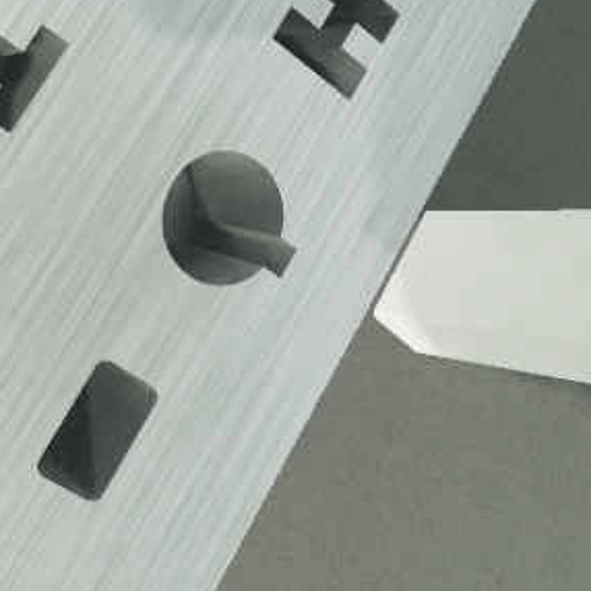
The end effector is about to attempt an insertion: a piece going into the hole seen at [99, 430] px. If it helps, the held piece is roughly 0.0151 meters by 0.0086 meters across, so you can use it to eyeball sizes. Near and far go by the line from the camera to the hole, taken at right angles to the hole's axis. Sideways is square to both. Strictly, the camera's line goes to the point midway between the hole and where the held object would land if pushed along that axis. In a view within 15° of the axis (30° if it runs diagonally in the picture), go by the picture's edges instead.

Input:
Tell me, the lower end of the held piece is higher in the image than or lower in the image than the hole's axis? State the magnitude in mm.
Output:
34.6 mm higher
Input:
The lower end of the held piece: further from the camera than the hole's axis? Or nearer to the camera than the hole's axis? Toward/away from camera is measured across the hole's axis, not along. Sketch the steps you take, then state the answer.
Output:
Tip at (423, 280), hole at (99, 430)
Gap along the axis ≈ 28.2 mm
Pushed straight in, it lands at (301, 250)
Its miss has a component of 107.6 px further from the camera
Scale that way ≈ 6.33 px/mm
Offset = 107.6 / 6.33 = 17.0 mm
Answer: Further
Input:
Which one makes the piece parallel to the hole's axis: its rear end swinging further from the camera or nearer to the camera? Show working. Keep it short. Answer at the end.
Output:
Tip at (423, 280)
20 mm back along its center line: (560, 292)
If it were straight, that would be at (549, 311)
The difference has a component of 4.7 px further from the camera
At about 7.75 px/mm, that's 4.7 / 7.75 = 0.6 mm
Its rear end leans asin(0.6 / 20) = 2° that way, so its tip points nearer to the camera
Answer: Nearer
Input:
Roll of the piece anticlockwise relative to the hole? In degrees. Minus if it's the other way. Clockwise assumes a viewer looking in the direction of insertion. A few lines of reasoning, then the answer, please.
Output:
Across its tip, its midline runs from (395, 334) to (449, 229)
Matched to the hole, that would run from (398, 337) to (446, 226)
So it's rolled about 4° clockwise
Answer: -4
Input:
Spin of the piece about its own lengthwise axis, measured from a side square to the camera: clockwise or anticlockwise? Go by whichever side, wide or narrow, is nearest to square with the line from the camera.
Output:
Clockwise
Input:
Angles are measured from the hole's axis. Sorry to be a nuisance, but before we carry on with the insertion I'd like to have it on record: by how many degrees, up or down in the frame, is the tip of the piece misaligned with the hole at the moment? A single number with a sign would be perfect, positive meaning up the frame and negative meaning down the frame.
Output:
-7°
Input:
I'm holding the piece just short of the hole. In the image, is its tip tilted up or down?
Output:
Down
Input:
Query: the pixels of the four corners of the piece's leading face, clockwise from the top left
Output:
(427, 208), (471, 249), (419, 354), (372, 314)
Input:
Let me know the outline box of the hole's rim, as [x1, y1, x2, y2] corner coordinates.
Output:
[32, 355, 162, 505]
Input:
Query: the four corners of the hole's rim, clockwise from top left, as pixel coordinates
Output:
(101, 355), (162, 392), (96, 505), (32, 471)
